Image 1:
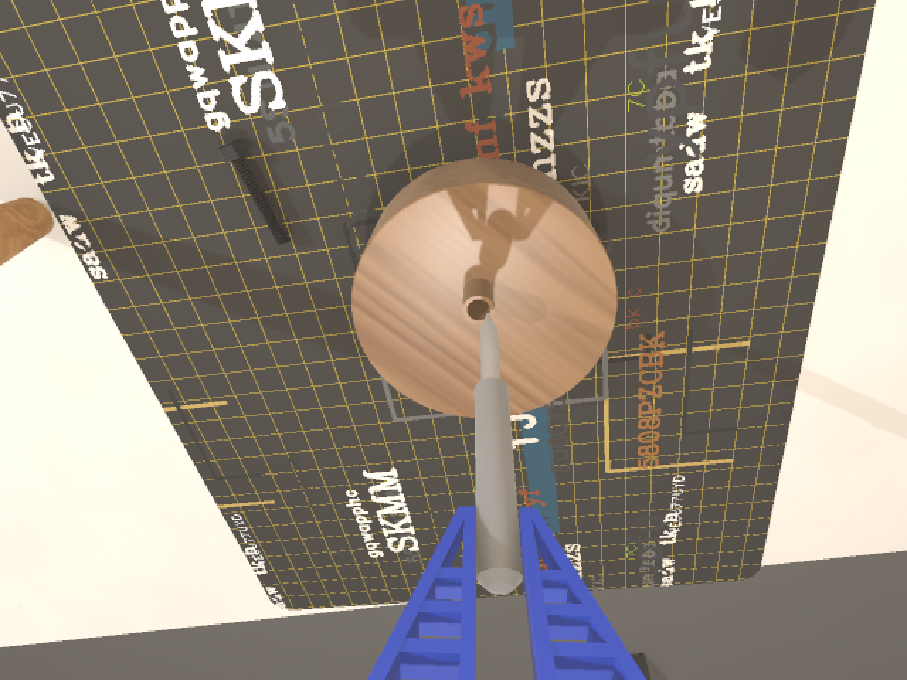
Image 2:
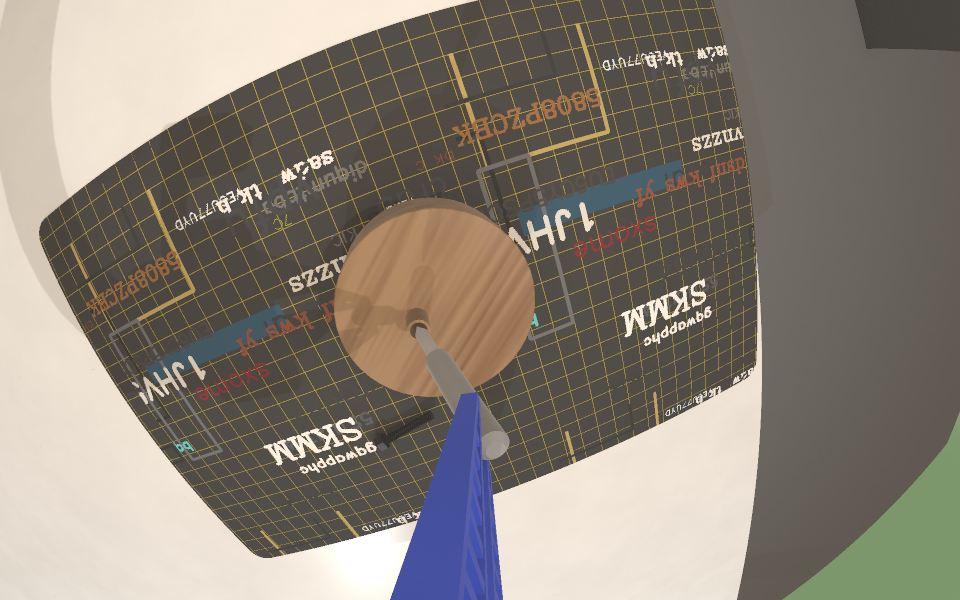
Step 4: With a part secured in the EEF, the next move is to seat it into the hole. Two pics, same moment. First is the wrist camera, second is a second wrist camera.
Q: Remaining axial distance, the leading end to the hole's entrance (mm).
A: 3 mm

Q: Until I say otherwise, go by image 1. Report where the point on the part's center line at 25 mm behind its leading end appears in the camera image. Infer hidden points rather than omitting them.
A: (490, 367)

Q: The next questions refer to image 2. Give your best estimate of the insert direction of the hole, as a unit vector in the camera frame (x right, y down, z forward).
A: [-0.19, -0.37, 0.91]

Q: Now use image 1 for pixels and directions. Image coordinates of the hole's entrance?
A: (478, 310)

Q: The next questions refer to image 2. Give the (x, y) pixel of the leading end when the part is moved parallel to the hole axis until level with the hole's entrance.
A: (417, 324)

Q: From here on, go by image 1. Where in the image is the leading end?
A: (487, 314)

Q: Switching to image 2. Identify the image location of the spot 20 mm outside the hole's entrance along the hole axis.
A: (421, 351)

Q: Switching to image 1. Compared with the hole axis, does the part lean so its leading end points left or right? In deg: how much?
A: 0°

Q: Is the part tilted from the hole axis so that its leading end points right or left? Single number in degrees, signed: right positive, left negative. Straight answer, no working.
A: 0

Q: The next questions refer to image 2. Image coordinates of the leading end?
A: (417, 327)

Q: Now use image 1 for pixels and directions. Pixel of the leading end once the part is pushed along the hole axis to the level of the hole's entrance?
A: (487, 310)

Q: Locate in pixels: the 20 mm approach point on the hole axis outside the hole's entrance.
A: (478, 341)

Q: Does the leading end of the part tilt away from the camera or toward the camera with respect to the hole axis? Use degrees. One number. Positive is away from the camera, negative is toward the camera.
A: -10

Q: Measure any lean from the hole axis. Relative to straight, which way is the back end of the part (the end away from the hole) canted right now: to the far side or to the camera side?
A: Far side

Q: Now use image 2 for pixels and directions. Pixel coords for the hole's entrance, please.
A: (418, 330)

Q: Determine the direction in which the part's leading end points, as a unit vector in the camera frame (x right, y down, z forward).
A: [-0.35, -0.32, 0.88]

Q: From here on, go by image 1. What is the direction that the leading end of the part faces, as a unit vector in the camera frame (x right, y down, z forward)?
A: [0.02, -0.66, 0.75]

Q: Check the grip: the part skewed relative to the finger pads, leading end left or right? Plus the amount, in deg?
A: left, 1°

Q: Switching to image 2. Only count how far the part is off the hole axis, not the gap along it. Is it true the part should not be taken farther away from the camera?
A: No
